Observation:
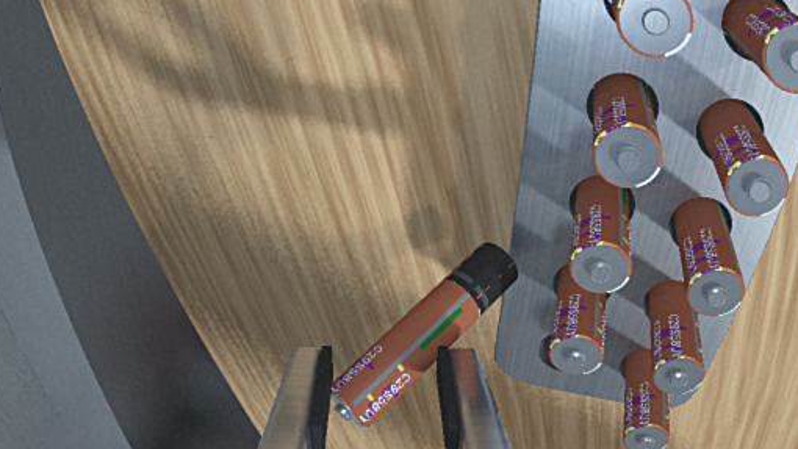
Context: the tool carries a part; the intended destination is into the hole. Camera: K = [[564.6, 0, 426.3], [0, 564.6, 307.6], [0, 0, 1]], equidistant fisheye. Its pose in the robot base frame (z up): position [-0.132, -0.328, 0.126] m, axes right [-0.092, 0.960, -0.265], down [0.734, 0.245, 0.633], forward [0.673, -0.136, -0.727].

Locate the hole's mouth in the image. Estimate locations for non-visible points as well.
(565, 352)

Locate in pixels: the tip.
(499, 261)

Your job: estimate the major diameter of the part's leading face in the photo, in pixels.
48

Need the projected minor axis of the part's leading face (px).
23

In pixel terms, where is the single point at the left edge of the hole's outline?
(538, 347)

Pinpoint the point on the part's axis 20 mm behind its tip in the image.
(434, 324)

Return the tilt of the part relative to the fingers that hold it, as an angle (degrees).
55

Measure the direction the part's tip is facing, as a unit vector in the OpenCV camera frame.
[0.69, -0.65, 0.33]

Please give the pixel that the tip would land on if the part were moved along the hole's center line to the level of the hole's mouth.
(502, 251)

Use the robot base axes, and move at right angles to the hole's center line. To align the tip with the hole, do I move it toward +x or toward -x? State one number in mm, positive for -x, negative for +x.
-24.3

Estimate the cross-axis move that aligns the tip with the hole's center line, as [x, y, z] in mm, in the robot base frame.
[24.3, 20.1, 0.0]

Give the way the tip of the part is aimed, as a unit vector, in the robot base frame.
[-0.31, 0.45, -0.83]

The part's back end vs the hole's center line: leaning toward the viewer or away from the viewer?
Away

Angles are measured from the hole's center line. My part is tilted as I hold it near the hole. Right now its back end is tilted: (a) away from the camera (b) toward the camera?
a

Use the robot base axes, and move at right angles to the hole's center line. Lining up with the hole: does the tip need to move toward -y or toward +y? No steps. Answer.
+y

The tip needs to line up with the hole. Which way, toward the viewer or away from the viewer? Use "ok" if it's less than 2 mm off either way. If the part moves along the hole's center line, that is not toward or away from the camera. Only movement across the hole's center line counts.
Away

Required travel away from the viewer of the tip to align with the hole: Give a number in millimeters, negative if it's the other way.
+25.8

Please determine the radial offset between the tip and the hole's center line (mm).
31.6
